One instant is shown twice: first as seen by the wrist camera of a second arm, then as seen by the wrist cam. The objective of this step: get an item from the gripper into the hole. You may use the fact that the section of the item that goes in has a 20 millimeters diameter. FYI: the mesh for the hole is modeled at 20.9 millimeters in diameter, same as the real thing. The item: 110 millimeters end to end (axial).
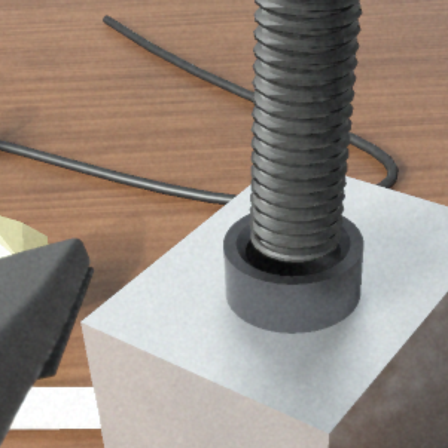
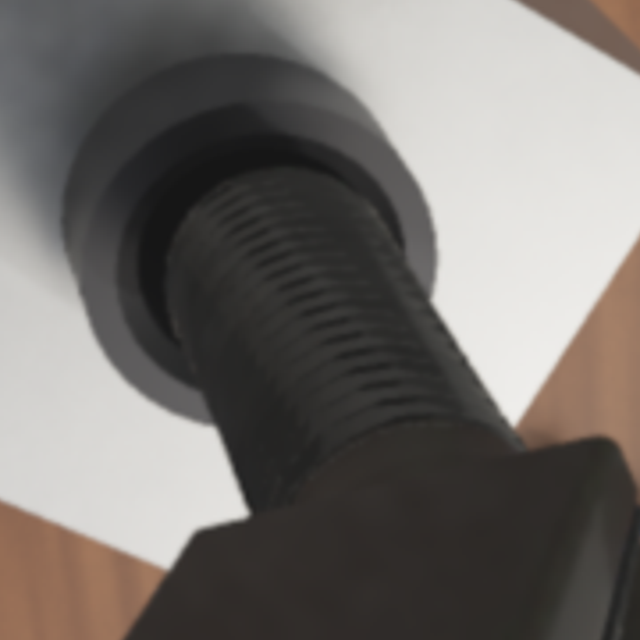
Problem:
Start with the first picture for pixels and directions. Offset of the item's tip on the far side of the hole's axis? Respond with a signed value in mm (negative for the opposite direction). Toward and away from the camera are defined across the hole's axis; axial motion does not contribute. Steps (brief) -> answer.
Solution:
The first picture: leading end at (294, 238), hole at (293, 242)
The second picture: leading end at (279, 272), hole at (264, 270)
Let g be the gap along the axis, d the offset away from the first picture's camera, and s the offset to the right in the first picture
s ≈ 0.4 mm
In the first picture it looks 0.8 mm out along the axis: 0.82 g + 0.57 d = 0.8
In the second picture it looks 1.1 mm across the axis (right is positive): -0.92 d + 0.39 s = 1.1
Solving: g = 1.7 mm, d = -1.0 mm
Final answer: -1.0

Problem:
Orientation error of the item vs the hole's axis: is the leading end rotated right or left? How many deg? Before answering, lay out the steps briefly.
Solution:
Leading end at (294, 238)
50 mm back along its center line: (308, 6)
If it were straight, that would be at (296, 8)
The difference has a component of 11.4 px right
At about 5.55 px/mm, that's 11.4 / 5.55 = 2.1 mm
Its rear end leans asin(2.1 / 50) = 2° that way, so its leading end points left
Final answer: 2° left

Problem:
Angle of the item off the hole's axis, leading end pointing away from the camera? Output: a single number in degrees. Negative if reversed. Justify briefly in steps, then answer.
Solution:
Leading end at (294, 238)
50 mm back along its center line: (308, 6)
If it were straight, that would be at (296, 8)
The difference has a component of 2.0 px away from the camera
At about 2.1 px/mm, that's 2.0 / 2.1 = 1.0 mm
Its rear end leans asin(1.0 / 50) = 1° that way, so its leading end points towards the camera
Final answer: -1

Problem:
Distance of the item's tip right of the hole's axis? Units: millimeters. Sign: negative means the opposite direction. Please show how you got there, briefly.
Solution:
Leading end at (294, 238), hole at (293, 242)
Gap along the axis ≈ 1.7 mm
Pushed straight in, it lands at (294, 244)
Its miss has a component of 1.8 px right
Scale that way ≈ 4.6 px/mm
Offset = 1.8 / 4.6 = 0.4 mm
Final answer: +0.4
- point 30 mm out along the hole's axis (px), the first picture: (293, 116)
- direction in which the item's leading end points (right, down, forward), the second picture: [-0.36, -0.39, 0.85]
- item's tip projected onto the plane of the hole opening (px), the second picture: (275, 265)
